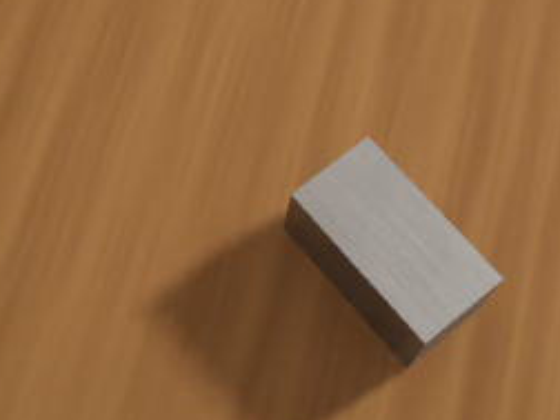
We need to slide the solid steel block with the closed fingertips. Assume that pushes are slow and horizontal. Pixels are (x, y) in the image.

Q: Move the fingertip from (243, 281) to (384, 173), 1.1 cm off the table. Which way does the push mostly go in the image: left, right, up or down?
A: right

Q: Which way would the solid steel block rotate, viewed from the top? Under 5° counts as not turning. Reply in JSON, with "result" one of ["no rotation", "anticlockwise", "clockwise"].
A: {"result": "clockwise"}
